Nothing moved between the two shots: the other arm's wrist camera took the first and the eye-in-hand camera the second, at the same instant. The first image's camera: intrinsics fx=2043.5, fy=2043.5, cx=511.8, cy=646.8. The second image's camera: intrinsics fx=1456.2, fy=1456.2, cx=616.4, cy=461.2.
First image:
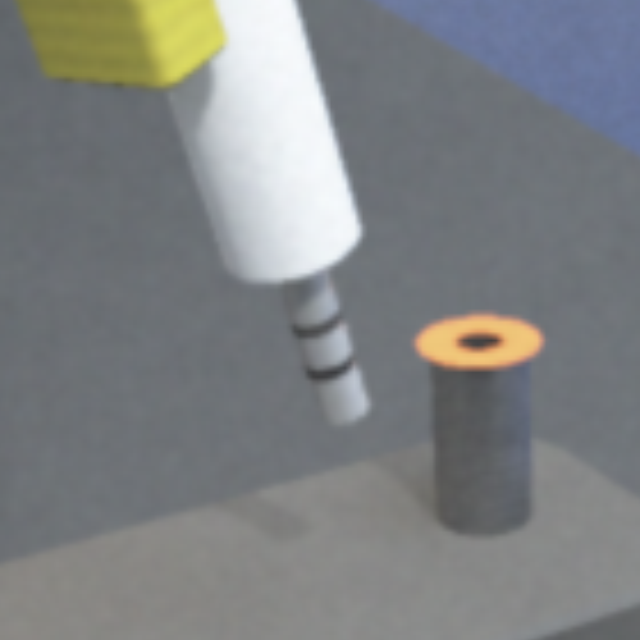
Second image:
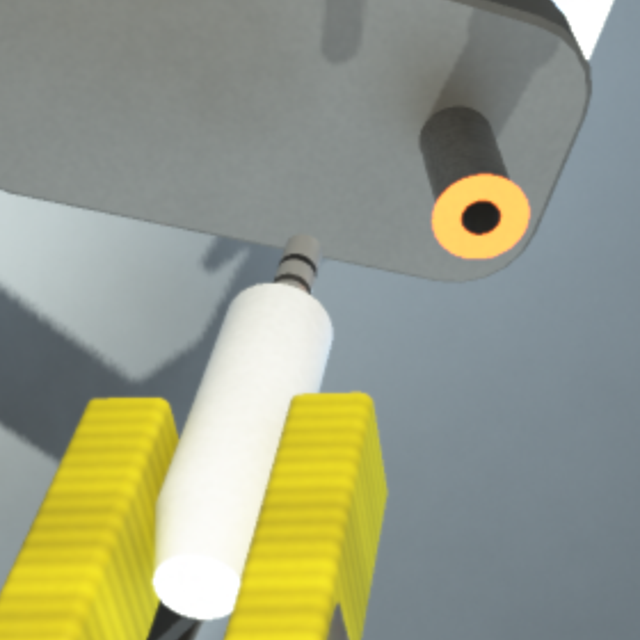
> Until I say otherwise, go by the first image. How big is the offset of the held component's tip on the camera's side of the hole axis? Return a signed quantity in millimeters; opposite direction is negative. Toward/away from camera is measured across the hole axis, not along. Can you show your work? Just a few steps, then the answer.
The first image: tip at [346, 416], hole at [479, 342]
The second image: tip at [304, 247], hole at [481, 217]
Let g be the gap along the axis, d the offset away from the first image's camera, and s the offset to the right in the first image
s ≈ -10.1 mm
In the first image it looks -5.0 mm out along the axis: 0.92 g + 0.38 d + 0.01 s = -5.0
In the second image it looks -16.8 mm across the axis (right is positive): 0.9 d + 0.44 s = -16.8
Solving: g = 0.3 mm, d = -13.7 mm
Final answer: 13.7
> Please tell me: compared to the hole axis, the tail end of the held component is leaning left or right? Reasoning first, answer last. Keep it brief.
Tip at [346, 416]
20 mm back along its center line: [266, 164]
If it were straight, that would be at [327, 140]
The difference has a component of 60.3 px left
At about 15.23 px/mm, that's 60.3 / 15.23 = 4.0 mm
Its tail end leans asin(4.0 / 20) = 12° that way, so its tip points right
Final answer: Left
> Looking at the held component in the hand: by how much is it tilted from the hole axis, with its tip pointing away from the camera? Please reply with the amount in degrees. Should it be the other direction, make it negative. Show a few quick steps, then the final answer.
If it were straight, the held component would be seen about 66° from end-on
It's seen about 59° from end-on
Its tail end leans 66 - 59 = 7° toward the camera, so its tip points away from the camera
Final answer: 7
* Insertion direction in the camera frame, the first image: [0.02, 0.86, 0.52]
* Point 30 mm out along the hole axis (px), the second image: [543, 413]
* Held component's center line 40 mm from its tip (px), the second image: [218, 523]
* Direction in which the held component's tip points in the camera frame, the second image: [-0.01, -0.62, 0.78]
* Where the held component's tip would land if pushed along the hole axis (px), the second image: [304, 244]
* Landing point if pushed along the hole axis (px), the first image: [346, 422]
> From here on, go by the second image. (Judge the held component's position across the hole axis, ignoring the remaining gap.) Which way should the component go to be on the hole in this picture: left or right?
right
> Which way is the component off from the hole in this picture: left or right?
left
